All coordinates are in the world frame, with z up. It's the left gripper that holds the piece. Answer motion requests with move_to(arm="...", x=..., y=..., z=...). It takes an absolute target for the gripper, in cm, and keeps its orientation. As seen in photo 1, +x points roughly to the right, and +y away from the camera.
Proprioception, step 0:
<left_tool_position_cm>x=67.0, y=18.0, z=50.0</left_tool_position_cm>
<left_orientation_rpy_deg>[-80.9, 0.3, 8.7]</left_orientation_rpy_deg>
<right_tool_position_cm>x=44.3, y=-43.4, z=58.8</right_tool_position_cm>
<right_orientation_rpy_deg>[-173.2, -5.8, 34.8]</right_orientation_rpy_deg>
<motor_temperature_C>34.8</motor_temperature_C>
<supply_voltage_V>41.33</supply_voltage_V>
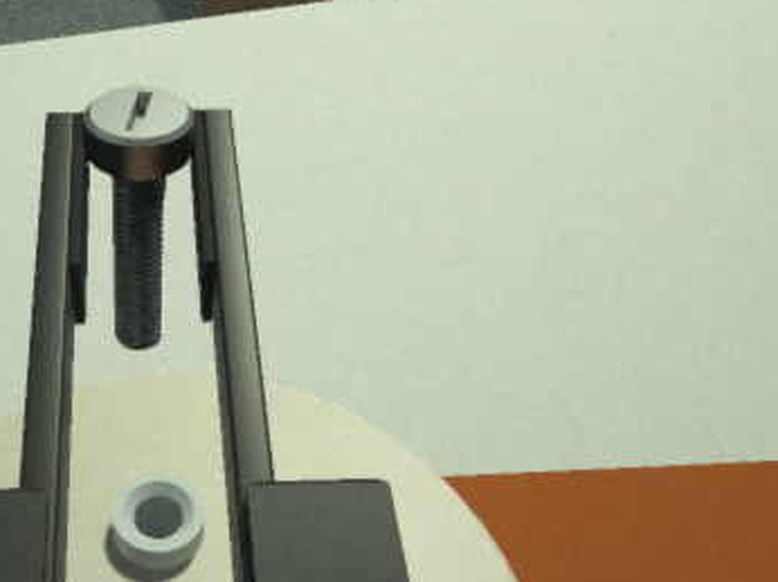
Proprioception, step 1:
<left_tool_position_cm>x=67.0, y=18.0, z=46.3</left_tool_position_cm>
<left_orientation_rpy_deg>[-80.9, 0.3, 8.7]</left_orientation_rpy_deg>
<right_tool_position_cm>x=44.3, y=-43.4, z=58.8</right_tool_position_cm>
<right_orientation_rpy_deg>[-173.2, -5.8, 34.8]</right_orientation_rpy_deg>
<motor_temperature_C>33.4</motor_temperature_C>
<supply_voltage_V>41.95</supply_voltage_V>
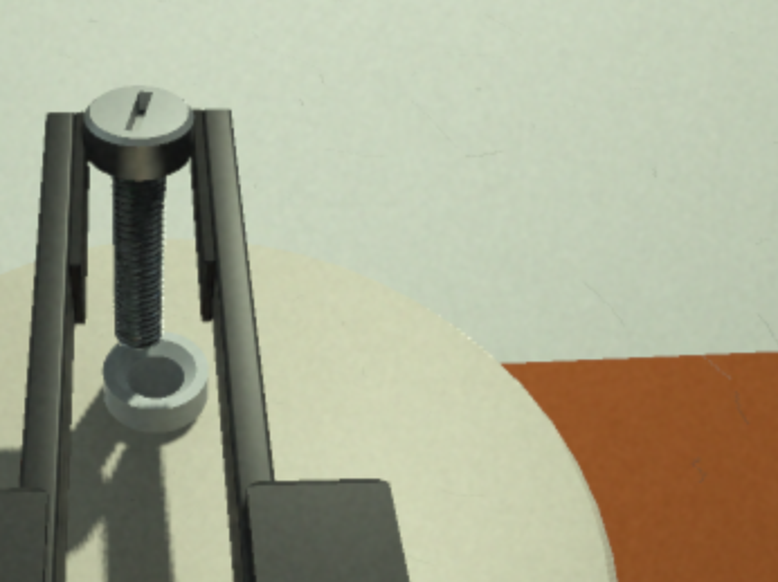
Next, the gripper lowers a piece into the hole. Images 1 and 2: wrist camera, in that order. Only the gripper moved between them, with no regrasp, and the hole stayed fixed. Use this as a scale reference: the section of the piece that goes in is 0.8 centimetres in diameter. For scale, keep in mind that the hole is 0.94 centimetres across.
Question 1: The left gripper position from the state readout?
x=67.0, y=18.0, z=46.3
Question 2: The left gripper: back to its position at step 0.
move_to(arm="left", x=67.0, y=18.0, z=50.0)
